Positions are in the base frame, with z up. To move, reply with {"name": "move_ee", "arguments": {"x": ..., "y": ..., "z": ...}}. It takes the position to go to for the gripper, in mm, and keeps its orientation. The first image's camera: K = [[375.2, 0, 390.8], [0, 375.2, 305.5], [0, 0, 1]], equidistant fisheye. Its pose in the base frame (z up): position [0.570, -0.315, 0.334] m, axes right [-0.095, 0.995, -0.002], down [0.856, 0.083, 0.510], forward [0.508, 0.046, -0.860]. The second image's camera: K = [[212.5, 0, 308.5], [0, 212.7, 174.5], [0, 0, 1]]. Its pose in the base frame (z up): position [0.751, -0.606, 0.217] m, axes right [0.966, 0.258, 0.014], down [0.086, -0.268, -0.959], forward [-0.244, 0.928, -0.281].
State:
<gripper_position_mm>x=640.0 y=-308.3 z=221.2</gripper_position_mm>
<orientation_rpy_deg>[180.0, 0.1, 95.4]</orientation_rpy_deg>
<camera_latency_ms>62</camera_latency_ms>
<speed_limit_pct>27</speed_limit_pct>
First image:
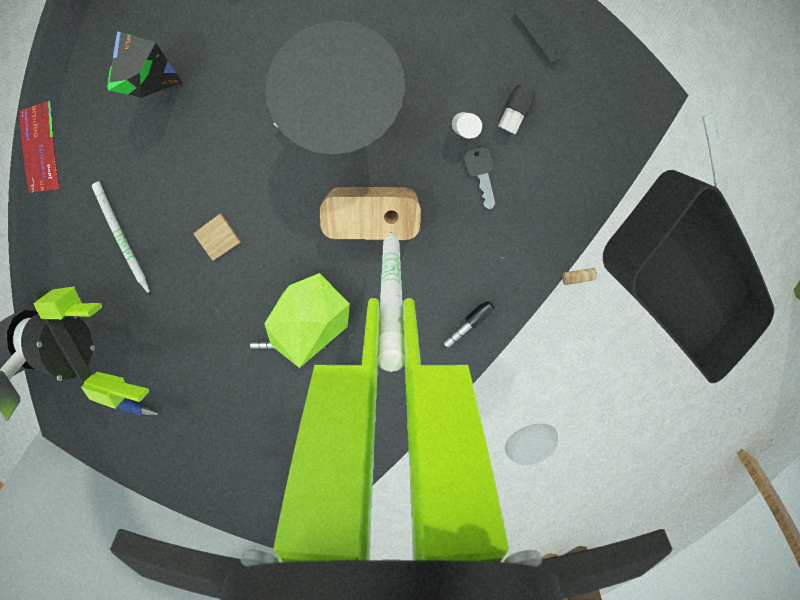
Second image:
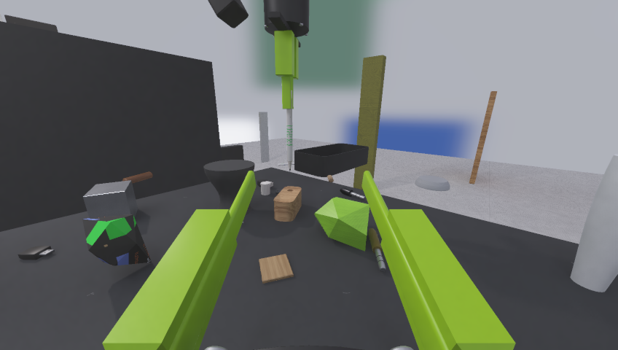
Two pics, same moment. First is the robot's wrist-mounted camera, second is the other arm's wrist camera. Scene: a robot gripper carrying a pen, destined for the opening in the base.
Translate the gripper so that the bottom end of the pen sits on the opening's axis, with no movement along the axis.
{"name": "move_ee", "arguments": {"x": 640.4, "y": -308.3, "z": 221.2}}
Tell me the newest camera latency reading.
62 ms
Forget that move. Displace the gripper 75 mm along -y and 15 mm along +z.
{"name": "move_ee", "arguments": {"x": 640.0, "y": -383.3, "z": 236.2}}
